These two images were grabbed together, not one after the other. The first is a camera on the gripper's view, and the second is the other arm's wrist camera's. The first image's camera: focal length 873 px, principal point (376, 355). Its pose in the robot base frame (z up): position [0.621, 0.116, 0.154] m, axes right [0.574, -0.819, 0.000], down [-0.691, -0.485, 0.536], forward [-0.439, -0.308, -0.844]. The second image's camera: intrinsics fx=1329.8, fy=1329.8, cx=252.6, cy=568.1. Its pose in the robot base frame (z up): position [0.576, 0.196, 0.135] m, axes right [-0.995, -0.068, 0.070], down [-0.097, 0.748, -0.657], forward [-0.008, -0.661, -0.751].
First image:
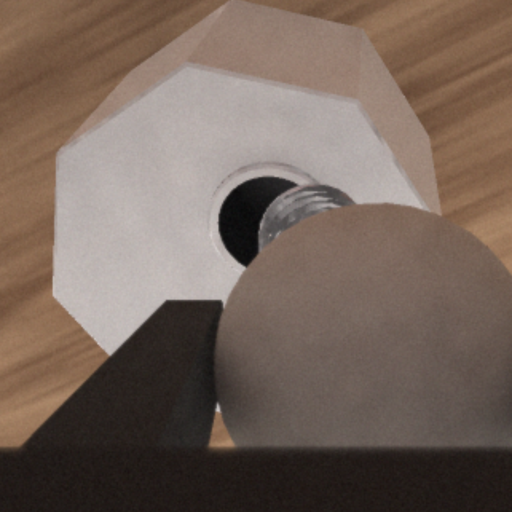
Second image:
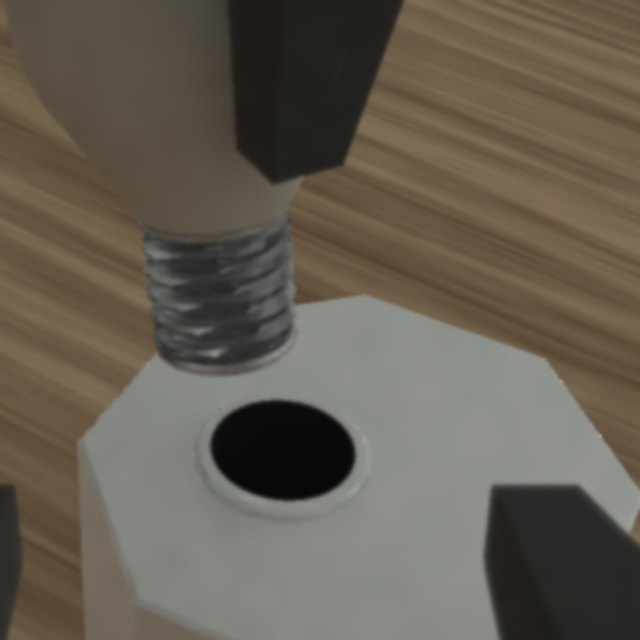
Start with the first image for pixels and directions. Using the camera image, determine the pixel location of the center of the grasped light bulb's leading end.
(311, 233)

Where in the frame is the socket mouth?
(271, 227)

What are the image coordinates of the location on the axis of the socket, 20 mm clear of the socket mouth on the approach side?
(254, 297)

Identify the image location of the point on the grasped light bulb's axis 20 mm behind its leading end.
(348, 307)

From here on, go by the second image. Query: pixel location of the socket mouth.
(283, 448)

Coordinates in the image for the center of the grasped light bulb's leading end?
(226, 344)

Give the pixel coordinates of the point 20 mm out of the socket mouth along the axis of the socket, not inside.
(302, 284)

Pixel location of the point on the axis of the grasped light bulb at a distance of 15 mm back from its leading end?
(211, 192)

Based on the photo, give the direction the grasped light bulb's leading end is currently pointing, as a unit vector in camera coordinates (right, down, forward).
[0.08, 0.80, 0.59]

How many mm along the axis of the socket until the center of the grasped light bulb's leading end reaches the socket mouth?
10.0 mm

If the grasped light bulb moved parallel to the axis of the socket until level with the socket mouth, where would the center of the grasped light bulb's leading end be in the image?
(221, 421)

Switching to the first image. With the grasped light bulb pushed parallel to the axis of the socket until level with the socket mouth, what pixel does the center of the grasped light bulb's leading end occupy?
(316, 202)

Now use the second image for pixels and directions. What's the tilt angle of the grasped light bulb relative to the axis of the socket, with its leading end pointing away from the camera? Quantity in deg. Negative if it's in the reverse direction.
-12

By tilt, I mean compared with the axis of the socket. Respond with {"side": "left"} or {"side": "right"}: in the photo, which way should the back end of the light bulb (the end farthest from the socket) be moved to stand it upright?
{"side": "right"}

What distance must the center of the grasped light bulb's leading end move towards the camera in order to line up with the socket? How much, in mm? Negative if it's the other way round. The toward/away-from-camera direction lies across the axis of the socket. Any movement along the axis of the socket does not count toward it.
3.0

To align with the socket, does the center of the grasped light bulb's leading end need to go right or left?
Right
